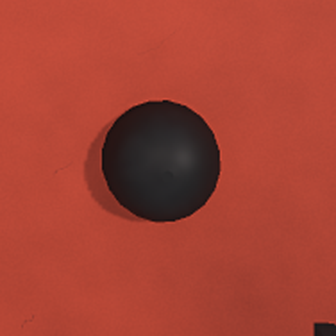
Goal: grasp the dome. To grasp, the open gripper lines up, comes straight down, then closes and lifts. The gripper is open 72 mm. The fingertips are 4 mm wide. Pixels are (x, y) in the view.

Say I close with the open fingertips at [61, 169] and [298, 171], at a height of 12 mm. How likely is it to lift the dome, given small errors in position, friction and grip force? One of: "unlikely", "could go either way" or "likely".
could go either way
